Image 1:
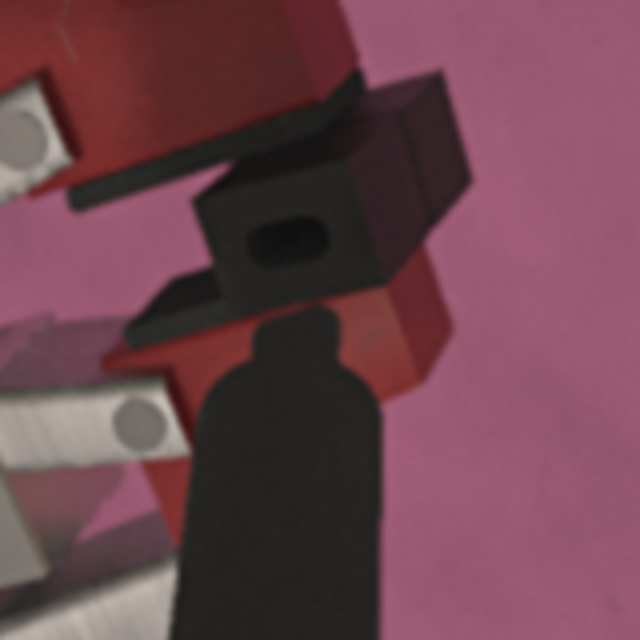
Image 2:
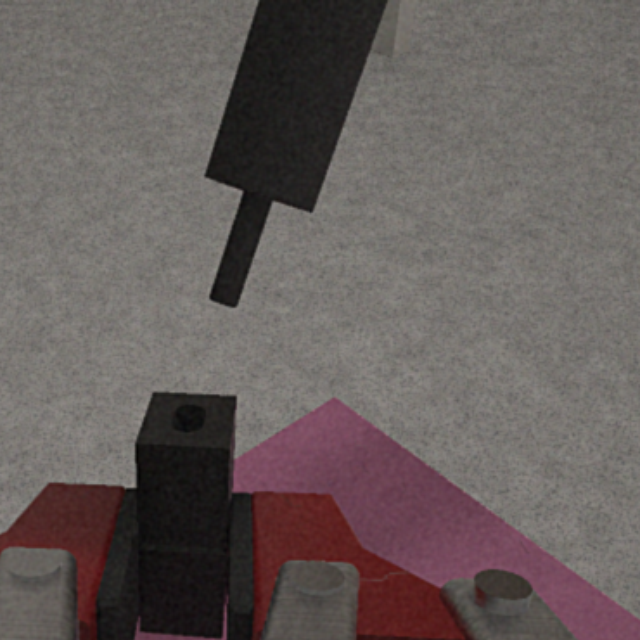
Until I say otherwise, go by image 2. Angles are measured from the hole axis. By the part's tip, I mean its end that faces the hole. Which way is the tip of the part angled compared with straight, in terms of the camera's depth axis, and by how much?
Toward the camera, 11°
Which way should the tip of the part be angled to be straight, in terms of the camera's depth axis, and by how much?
Away from the camera, 11°
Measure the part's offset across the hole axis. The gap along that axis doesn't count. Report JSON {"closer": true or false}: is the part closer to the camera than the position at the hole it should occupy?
{"closer": false}
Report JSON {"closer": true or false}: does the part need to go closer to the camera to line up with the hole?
{"closer": true}
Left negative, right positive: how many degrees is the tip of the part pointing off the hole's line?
-17°
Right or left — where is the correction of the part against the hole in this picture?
Left
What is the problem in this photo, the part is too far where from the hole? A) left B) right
B
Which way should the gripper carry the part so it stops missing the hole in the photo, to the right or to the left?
It should carry it to the left.
